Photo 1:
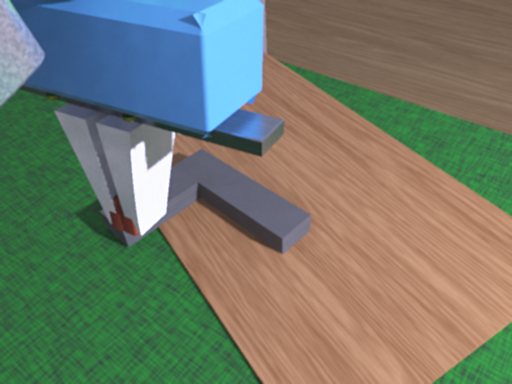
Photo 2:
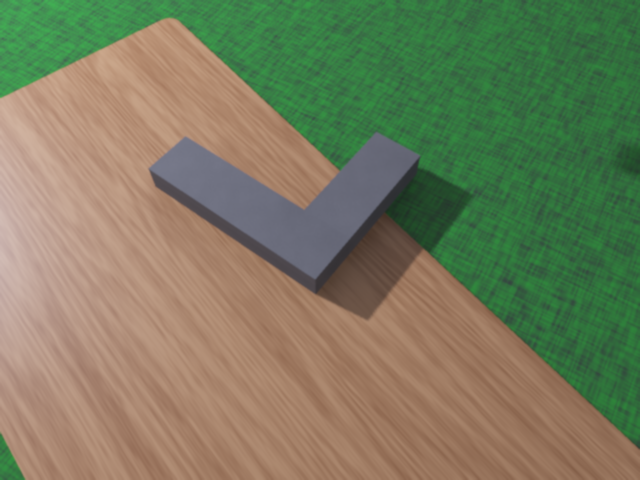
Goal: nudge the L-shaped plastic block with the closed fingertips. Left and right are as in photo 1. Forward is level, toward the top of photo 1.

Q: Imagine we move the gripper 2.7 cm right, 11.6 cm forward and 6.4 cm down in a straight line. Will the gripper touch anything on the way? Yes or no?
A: No
